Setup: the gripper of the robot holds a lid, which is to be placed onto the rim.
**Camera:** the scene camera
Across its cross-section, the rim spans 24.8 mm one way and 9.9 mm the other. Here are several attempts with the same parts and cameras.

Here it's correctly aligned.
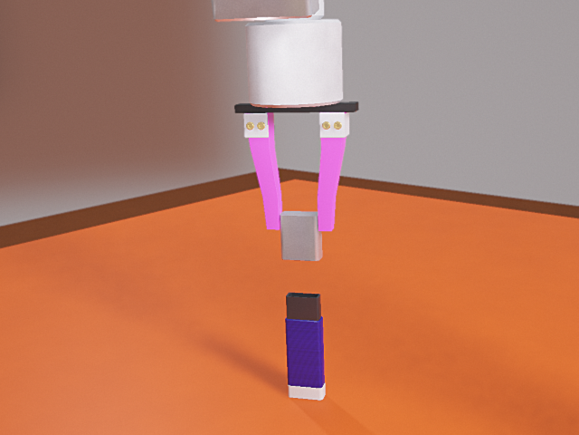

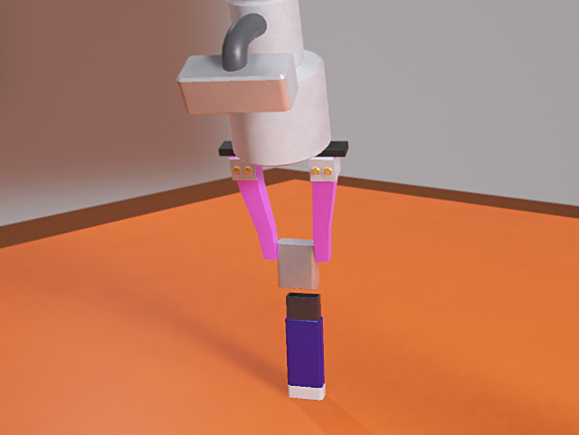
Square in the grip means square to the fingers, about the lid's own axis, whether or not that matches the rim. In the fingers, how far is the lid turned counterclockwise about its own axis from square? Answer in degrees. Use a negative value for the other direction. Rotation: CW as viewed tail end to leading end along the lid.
0.0

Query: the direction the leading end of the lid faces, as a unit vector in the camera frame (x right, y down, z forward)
[0.02, 0.96, 0.26]

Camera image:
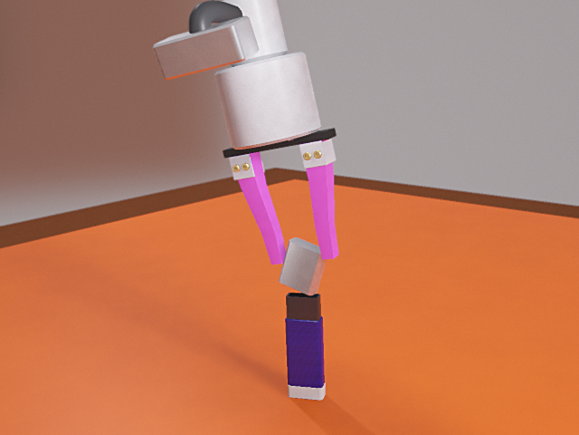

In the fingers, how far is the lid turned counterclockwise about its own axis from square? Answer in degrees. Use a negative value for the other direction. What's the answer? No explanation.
1.4

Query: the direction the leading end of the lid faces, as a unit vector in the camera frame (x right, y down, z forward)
[-0.24, 0.92, 0.31]

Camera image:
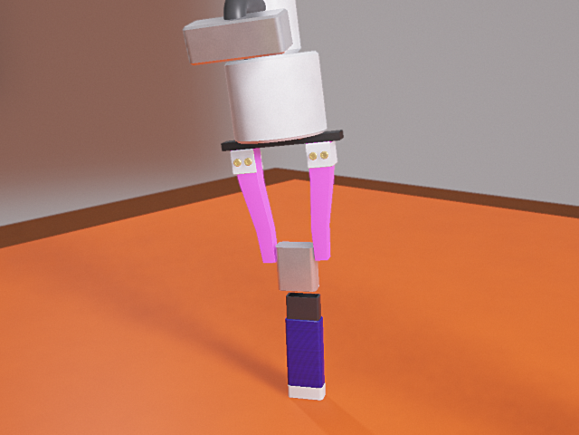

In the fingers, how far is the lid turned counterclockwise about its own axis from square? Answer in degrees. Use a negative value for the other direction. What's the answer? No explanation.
-0.2

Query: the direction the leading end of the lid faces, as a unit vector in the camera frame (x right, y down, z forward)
[0.06, 0.96, 0.27]

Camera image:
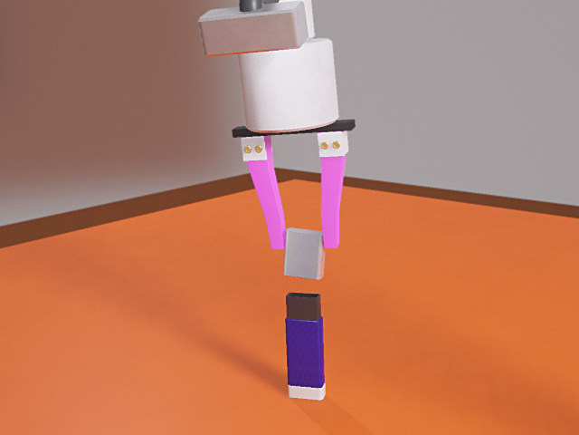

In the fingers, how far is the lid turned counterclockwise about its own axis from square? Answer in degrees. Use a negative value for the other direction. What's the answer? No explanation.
0.6

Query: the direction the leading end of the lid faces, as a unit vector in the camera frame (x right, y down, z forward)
[-0.07, 0.98, 0.17]

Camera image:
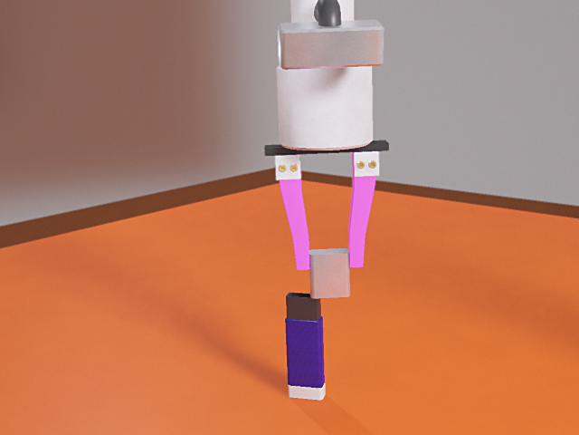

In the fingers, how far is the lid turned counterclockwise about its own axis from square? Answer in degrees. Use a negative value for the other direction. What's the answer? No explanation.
1.0

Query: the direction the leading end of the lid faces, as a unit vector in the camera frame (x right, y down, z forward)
[0.04, 0.97, 0.23]

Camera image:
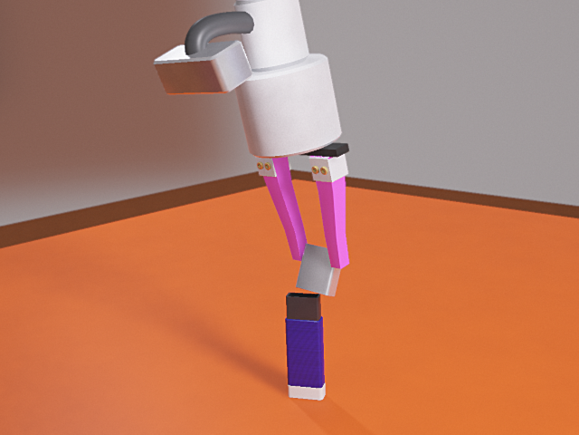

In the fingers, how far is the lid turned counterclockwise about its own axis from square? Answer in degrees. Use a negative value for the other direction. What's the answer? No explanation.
11.4

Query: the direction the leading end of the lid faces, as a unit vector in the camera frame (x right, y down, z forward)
[-0.23, 0.97, -0.03]

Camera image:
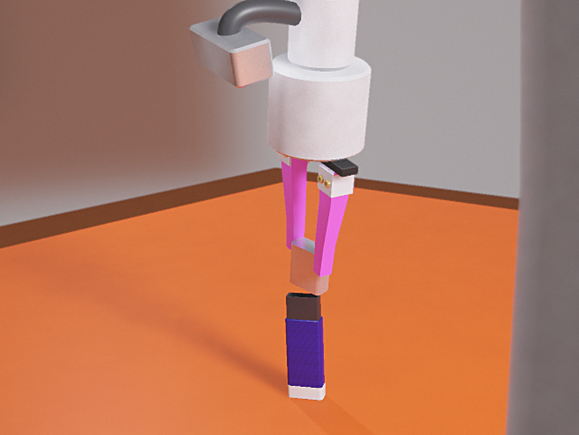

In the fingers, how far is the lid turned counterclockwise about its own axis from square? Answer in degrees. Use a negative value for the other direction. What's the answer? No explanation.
20.6

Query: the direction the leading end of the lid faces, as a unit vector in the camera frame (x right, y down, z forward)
[-0.04, 0.89, 0.46]
